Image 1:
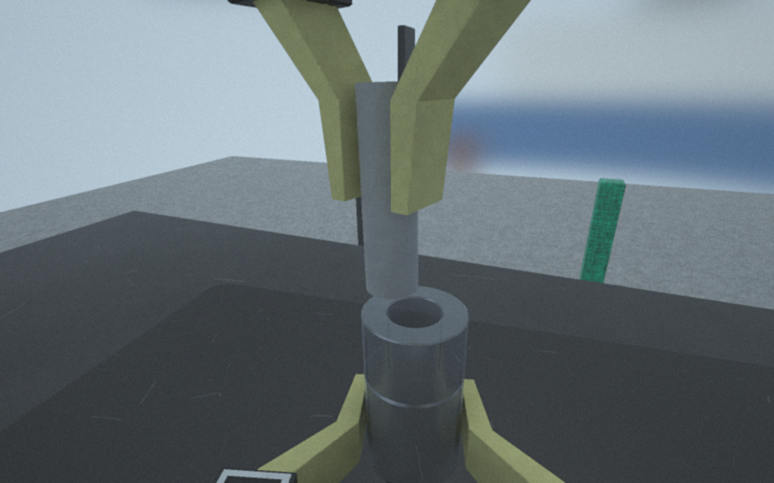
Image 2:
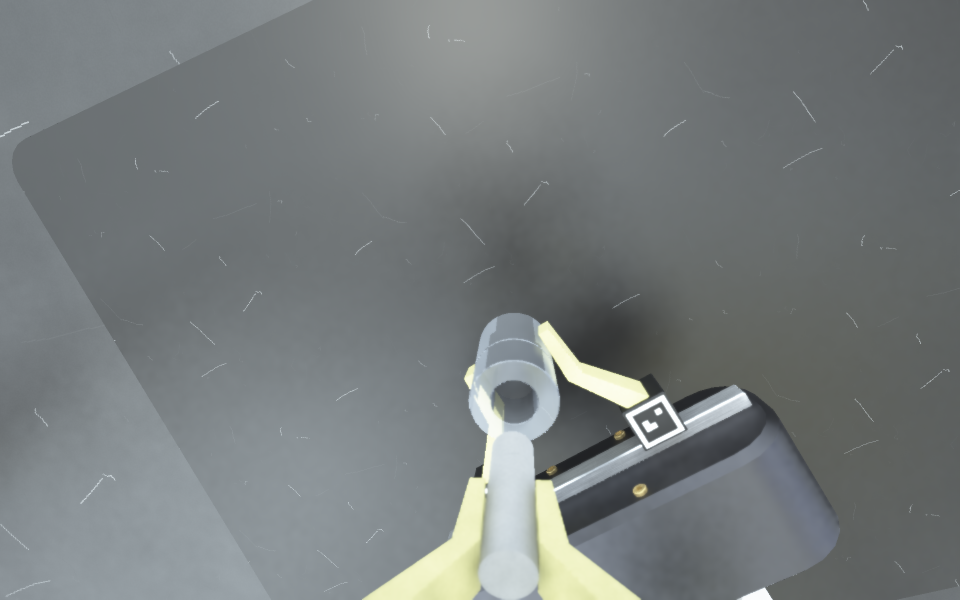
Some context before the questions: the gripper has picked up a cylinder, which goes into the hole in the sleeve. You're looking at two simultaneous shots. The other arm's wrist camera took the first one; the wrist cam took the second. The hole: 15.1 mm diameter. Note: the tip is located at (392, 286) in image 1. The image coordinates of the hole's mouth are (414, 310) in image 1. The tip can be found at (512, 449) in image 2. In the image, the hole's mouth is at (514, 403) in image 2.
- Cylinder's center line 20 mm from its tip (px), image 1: (389, 207)
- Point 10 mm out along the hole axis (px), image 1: (414, 278)
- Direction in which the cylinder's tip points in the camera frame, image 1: [0.03, 0.93, 0.37]
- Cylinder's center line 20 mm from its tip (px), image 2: (511, 493)
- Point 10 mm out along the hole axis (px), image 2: (514, 418)
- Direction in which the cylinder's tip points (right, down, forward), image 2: [0.08, -0.26, 0.96]
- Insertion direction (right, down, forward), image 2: [0.07, -0.26, 0.96]
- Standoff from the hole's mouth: 11.7 mm
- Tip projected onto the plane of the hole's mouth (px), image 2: (512, 429)
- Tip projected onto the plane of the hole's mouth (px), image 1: (392, 326)

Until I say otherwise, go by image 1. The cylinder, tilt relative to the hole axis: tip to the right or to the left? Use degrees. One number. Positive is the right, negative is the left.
0.7

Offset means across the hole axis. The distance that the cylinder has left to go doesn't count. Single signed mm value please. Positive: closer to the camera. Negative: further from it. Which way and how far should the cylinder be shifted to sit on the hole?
-7.5

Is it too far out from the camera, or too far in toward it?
Too far in toward the camera, 7.5 mm.

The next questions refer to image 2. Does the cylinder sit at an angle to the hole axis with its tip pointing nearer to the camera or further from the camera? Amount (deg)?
0.0°

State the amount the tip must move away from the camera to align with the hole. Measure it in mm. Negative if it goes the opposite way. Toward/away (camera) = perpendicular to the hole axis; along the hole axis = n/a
-9.4

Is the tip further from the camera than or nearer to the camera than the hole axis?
Further
